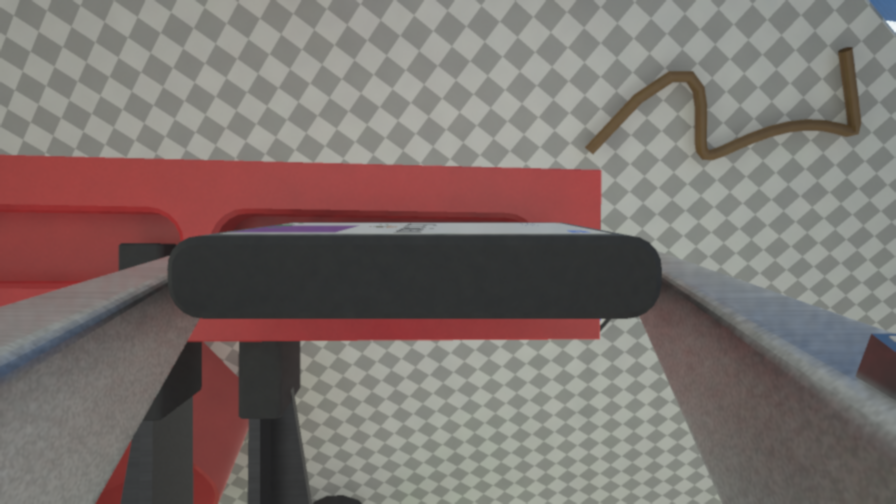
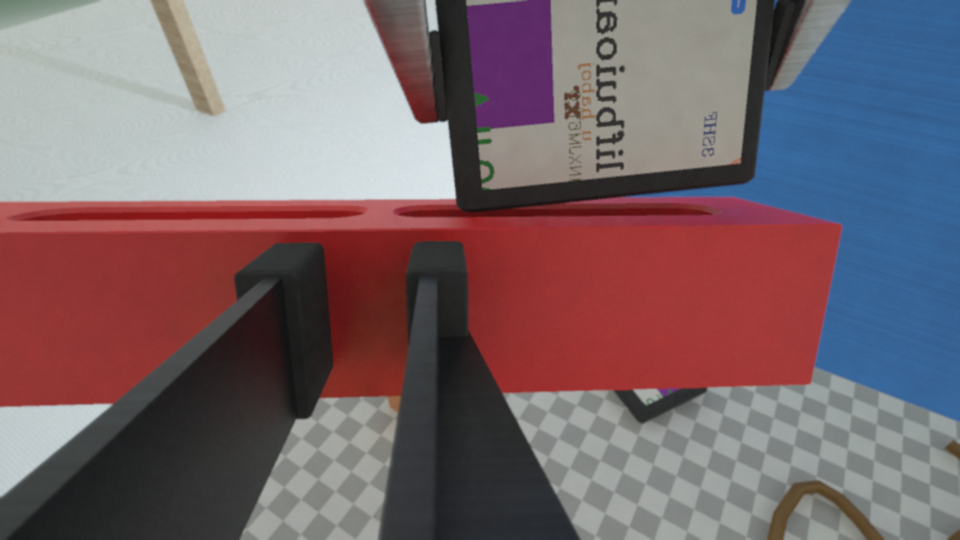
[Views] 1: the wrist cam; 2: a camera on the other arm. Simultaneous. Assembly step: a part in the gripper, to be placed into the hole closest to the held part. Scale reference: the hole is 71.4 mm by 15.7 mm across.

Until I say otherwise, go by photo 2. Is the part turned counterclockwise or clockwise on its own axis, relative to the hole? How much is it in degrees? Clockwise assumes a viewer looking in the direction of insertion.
0.8° counterclockwise
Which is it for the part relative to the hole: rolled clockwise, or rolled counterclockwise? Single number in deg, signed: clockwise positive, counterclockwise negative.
-0.8
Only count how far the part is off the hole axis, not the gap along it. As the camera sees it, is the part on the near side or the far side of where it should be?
the far side
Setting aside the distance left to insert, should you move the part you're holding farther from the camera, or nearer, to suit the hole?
Nearer
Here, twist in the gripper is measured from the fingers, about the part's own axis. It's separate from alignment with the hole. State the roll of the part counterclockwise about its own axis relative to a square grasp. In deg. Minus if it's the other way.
0.0
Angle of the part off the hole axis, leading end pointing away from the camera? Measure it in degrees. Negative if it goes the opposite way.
6.7
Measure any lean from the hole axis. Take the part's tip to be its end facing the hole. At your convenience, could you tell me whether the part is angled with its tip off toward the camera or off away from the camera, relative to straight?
Away
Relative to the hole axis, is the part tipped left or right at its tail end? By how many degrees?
3.9° left
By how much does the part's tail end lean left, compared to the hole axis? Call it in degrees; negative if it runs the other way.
3.9
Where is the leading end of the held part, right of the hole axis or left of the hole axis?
Right
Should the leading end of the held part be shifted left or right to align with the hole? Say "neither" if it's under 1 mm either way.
Left
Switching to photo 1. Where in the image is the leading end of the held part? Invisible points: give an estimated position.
(427, 248)
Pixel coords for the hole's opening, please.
(379, 250)
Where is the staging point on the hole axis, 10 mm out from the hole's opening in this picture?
(377, 250)
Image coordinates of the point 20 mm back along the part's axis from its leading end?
(423, 257)
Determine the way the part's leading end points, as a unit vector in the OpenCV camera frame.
[0.00, -0.09, 1.00]
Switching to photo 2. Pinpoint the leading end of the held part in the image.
(604, 193)
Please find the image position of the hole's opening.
(556, 209)
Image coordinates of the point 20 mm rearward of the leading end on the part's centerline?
(604, 101)
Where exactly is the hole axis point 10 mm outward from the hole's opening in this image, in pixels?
(558, 164)
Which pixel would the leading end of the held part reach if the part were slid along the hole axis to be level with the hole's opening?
(603, 208)
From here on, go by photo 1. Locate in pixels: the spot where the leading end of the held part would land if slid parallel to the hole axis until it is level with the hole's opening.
(426, 248)
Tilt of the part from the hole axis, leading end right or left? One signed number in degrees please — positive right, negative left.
5.5
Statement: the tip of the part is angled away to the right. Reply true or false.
true
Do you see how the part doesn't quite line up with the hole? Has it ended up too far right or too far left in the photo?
It's ended up too far right.
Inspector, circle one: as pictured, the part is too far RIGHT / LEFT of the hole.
Right
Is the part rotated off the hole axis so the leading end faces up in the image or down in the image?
Up
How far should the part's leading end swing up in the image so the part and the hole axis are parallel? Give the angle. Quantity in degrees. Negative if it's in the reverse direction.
-5.4
